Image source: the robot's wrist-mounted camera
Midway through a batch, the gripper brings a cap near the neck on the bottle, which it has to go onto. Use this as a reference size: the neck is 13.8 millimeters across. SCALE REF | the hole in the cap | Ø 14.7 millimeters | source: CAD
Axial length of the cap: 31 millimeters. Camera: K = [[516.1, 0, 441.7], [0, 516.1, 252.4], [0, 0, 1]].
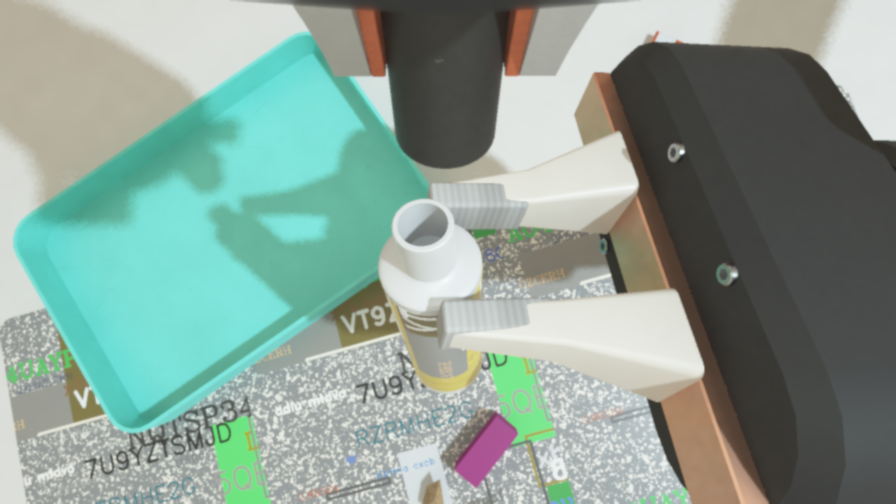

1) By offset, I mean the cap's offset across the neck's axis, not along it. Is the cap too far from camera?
Yes
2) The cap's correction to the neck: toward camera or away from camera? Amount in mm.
Toward camera, 6.4 mm.
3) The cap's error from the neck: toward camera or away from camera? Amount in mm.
Away from camera, 6.4 mm.
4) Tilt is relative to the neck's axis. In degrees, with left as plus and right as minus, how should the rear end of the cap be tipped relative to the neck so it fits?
+4°
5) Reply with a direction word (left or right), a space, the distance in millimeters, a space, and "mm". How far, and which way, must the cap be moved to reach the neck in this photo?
left 7.1 mm
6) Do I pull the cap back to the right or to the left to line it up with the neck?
left
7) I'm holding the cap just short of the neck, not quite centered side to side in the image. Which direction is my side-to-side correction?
Leftward.
